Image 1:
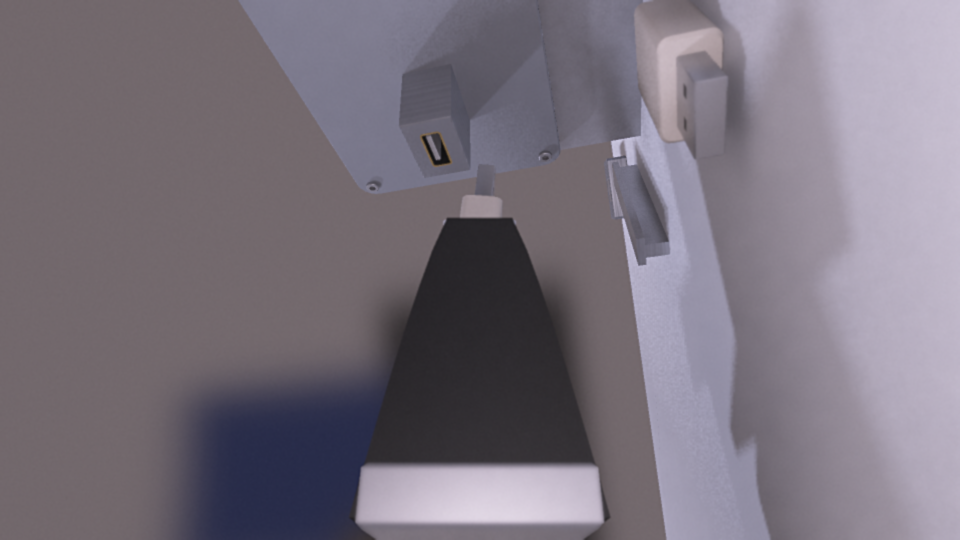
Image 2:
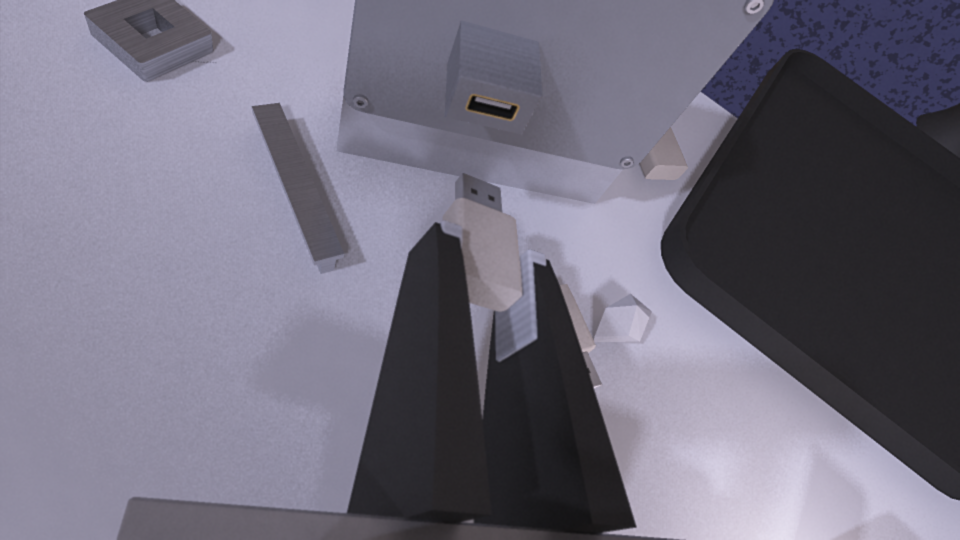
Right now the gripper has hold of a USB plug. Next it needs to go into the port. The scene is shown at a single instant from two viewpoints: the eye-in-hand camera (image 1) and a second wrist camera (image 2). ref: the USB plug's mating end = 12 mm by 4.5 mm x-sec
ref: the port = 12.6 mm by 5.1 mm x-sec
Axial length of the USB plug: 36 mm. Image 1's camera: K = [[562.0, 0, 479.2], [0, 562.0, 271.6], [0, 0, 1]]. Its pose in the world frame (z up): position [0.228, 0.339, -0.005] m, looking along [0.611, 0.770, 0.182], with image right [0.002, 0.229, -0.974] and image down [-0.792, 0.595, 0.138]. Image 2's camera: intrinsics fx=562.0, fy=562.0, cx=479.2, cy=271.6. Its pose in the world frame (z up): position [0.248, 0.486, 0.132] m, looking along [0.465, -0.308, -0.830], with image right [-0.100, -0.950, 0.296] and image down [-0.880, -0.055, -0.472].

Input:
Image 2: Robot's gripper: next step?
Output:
Swing the USB plug's tail end 2 deg to the left and 7 deg away from the viewer, pivoting on its tip. Twist it 13 deg anticlockwise, as seen from its tail end. Shift the USB plug 3.8 mm to the right and 14.0 mm toward the viewer. Then push it straight in.
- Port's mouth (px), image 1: (436, 149)
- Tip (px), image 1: (486, 178)
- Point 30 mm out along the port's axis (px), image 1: (434, 235)
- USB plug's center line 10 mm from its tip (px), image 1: (483, 209)
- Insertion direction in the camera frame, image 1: [-0.02, -0.85, 0.52]
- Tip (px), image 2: (477, 185)
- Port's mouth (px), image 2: (492, 107)
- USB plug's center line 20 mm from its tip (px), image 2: (480, 241)
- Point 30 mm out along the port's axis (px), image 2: (492, 199)
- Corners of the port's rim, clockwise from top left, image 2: (472, 94), (518, 106), (511, 119), (466, 109)
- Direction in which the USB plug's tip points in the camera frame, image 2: [-0.03, -0.80, 0.60]
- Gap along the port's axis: 14.5 mm
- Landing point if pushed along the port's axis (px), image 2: (478, 144)
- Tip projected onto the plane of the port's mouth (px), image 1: (485, 139)
